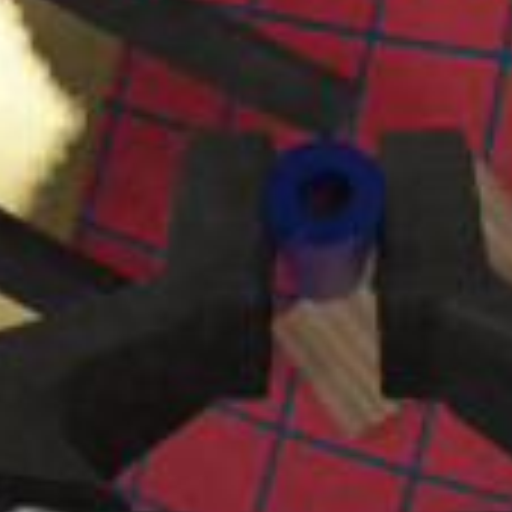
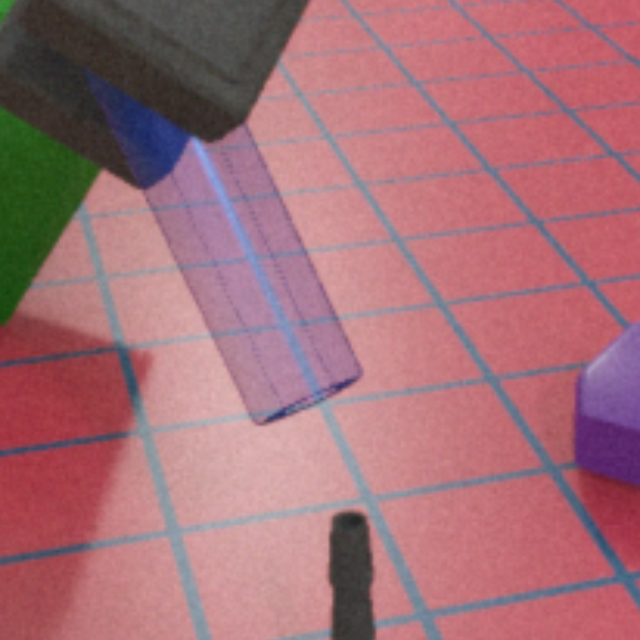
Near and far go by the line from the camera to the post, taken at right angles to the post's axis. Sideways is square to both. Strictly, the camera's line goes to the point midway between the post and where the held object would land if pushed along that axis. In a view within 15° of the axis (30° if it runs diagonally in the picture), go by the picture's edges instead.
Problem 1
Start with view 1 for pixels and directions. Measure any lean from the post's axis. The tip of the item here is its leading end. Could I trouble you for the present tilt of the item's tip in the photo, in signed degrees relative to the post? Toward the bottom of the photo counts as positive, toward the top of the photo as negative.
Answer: +6°

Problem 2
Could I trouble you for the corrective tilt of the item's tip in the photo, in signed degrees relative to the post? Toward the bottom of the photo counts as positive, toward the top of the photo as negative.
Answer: -6°

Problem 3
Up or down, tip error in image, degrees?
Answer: Down 6°

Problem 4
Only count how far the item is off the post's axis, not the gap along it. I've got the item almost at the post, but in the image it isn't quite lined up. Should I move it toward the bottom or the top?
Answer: bottom

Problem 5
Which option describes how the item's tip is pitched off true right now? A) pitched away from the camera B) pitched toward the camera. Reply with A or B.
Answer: A
